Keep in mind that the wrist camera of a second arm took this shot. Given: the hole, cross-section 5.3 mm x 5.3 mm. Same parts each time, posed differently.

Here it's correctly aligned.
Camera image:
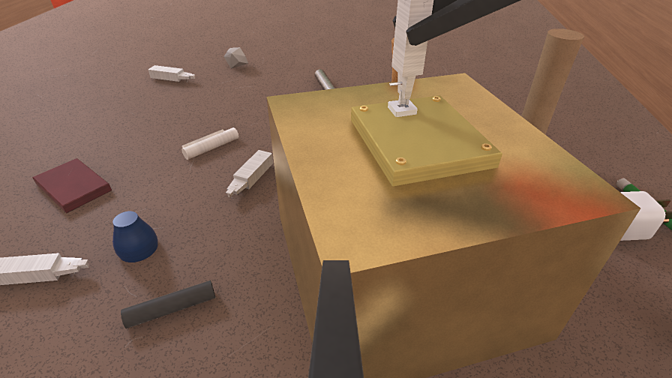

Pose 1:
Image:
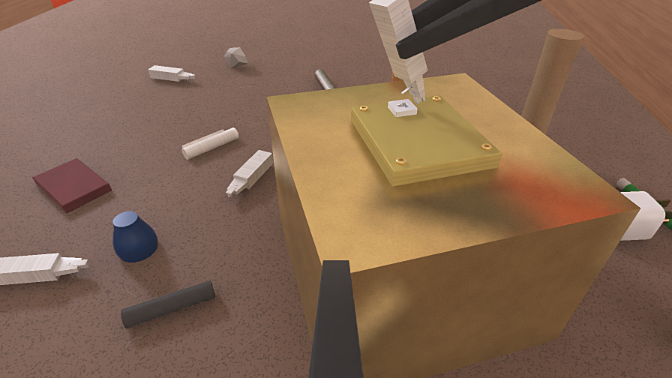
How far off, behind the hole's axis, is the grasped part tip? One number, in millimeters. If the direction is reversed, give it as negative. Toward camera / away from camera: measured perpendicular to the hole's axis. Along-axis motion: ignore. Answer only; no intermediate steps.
4.4

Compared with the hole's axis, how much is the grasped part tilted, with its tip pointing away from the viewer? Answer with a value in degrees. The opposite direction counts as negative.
12

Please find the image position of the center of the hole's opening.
(402, 105)

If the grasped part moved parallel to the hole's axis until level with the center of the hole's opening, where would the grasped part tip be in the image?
(419, 103)

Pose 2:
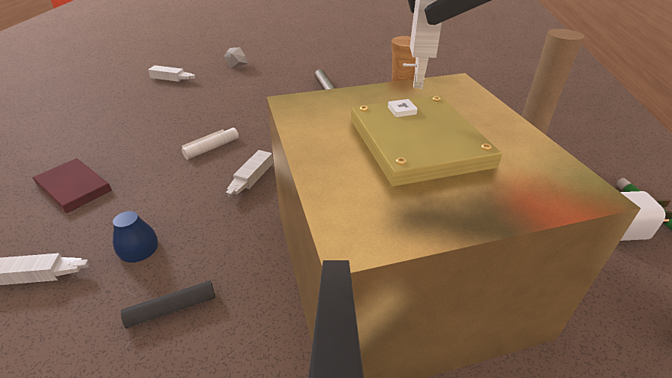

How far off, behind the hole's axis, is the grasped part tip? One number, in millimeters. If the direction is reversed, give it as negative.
-1.2

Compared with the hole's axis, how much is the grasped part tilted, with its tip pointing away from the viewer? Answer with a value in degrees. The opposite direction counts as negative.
0

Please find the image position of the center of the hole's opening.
(402, 105)

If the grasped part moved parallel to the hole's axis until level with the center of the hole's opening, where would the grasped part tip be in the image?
(414, 107)

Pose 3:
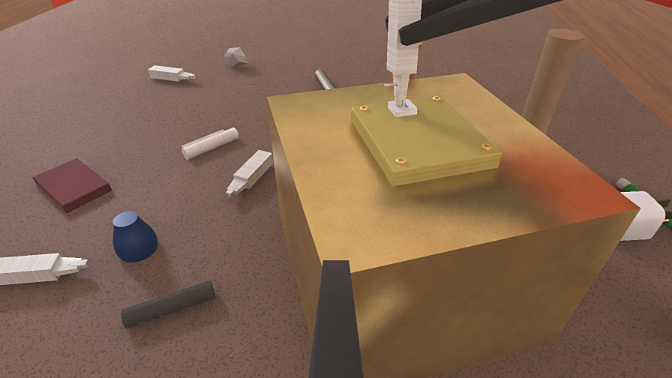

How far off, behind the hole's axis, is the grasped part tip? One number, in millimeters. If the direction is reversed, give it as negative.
-2.3

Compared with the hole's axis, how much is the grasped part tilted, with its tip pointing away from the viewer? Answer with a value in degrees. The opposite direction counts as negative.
-10

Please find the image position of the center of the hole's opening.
(402, 105)

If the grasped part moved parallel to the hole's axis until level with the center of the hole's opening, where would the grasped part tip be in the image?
(399, 107)

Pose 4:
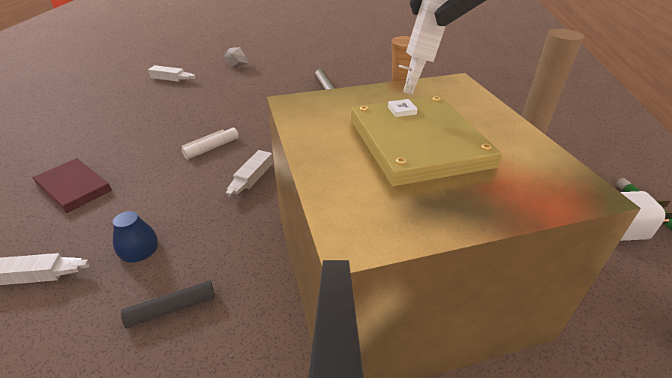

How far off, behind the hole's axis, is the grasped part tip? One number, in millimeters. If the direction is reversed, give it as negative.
-3.0

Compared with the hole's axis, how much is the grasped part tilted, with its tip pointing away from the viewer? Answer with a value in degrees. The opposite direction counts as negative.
-15

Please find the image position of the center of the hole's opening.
(402, 105)

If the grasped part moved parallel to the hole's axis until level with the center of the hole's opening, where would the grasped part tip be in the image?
(405, 108)

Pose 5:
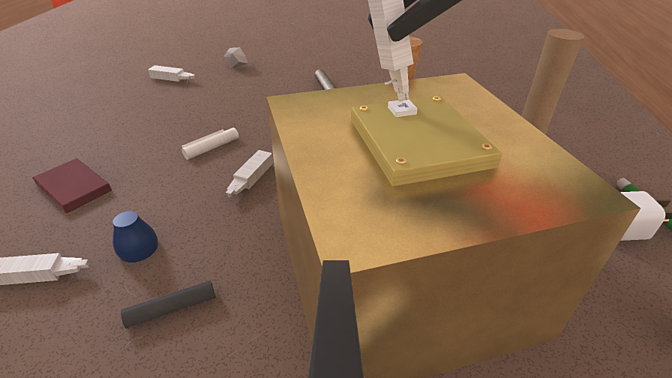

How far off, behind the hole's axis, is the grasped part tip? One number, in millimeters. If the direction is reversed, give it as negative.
0.0

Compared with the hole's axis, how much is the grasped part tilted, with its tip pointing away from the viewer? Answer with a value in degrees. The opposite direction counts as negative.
-8

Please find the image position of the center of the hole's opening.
(402, 105)

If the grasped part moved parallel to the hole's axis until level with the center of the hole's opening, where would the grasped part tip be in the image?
(402, 105)

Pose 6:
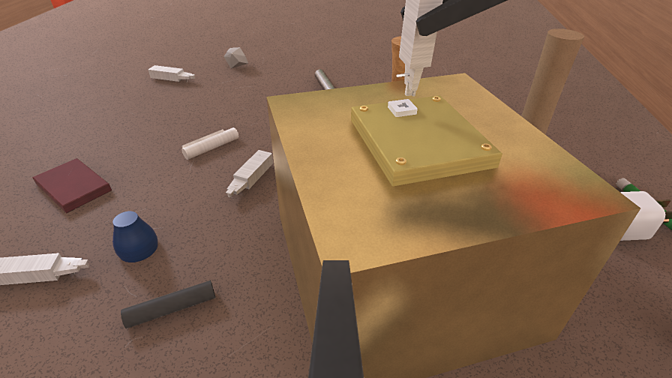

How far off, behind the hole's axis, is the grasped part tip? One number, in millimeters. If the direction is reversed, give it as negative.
0.0

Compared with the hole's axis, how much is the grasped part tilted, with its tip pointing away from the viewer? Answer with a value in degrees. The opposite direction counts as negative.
3

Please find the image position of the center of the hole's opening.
(402, 105)

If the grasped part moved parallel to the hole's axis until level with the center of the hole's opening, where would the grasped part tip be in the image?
(407, 105)

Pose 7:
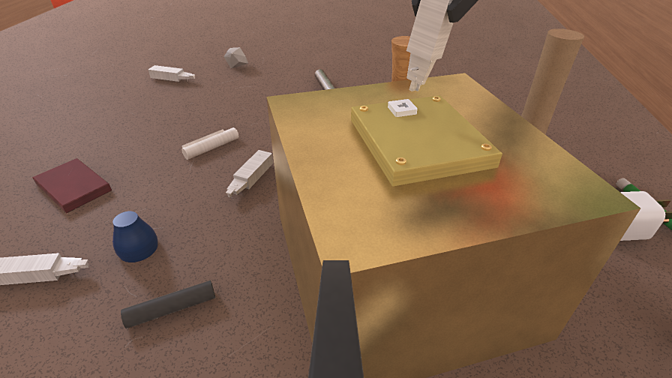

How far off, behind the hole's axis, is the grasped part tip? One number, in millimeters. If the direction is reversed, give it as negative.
-4.0

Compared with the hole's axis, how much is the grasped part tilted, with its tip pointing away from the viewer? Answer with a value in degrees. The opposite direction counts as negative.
-5

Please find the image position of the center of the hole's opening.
(402, 105)

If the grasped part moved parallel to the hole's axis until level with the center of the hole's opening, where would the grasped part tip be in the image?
(410, 109)
